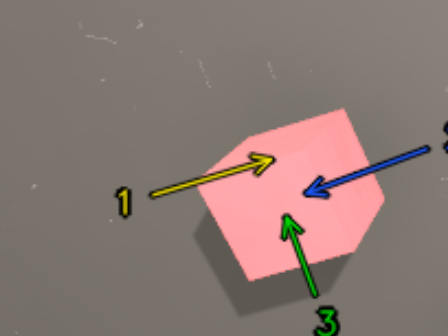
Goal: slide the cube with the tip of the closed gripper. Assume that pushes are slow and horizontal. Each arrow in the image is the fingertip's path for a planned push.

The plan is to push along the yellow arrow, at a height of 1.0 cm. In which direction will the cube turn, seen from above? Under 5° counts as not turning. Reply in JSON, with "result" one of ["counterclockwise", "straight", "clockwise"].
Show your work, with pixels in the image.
The push goes from [152, 195] to [271, 159].
In the image, it goes mostly right.
The center of mass is at [298, 191]. Projected to the push's height, it's at [308, 179].
The push's line passes above the center of mass.
Pushing right, above the center of mass, turns it clockwise.
Answer: {"result": "clockwise"}
